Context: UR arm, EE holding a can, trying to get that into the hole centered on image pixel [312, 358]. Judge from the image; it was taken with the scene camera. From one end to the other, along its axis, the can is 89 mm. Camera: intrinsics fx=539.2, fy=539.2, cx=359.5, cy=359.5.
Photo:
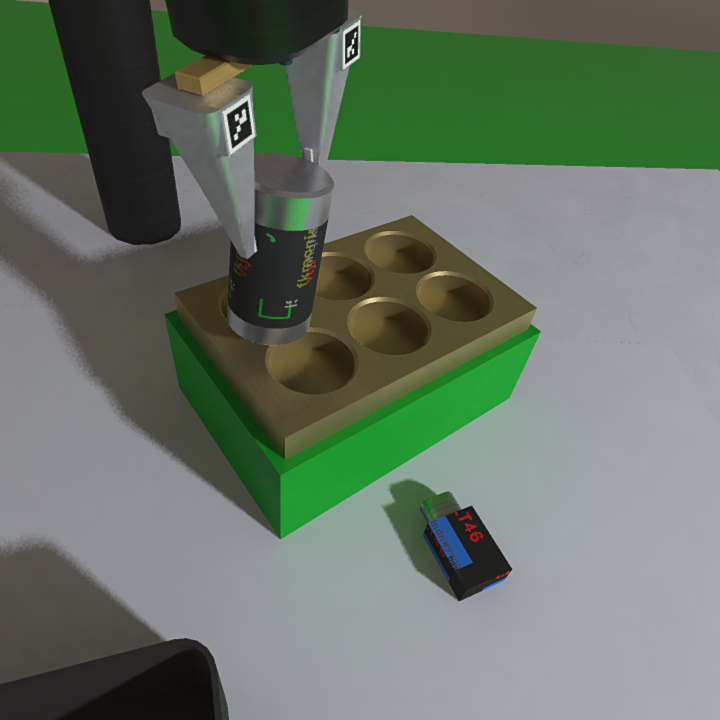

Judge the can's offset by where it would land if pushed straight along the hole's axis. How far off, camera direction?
17.8 mm too far from the camera.
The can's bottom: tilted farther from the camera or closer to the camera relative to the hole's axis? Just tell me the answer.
Closer
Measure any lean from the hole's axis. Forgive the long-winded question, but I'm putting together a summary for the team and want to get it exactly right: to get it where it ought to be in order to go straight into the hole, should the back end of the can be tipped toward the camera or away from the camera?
Toward
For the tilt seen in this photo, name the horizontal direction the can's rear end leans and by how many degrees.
Right, 6°
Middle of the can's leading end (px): (268,321)
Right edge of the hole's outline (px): (354,359)
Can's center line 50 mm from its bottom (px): (277,244)
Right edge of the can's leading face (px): (305,325)
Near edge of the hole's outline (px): (312,391)
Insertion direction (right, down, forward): [-0.11, 0.69, 0.71]
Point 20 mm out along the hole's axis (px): (313,333)
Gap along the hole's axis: 11.8 mm
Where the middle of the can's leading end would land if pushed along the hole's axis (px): (268,336)
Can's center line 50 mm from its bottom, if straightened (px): (267,247)
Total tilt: 7°
